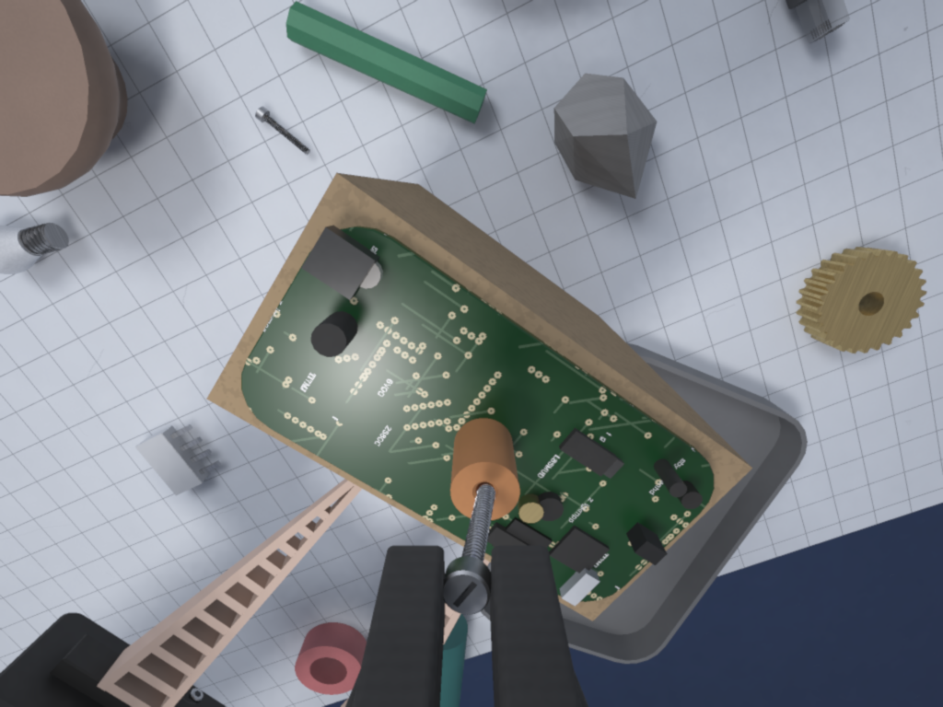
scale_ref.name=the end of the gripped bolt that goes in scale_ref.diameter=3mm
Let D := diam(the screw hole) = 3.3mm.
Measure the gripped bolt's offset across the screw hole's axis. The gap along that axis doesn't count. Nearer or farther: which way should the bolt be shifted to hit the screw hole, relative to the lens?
Farther
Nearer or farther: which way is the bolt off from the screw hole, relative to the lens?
Nearer
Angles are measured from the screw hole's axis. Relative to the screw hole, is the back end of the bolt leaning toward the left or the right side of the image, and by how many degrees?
Toward the left side, 7 degrees
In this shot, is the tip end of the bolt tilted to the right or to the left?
It's tilted to the right.
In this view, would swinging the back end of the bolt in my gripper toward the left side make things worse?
Yes
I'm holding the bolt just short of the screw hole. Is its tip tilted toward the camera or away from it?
Away from the camera.
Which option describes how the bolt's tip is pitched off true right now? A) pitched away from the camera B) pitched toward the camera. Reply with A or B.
A
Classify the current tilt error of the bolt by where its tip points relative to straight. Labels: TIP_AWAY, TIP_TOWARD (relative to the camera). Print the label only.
TIP_AWAY
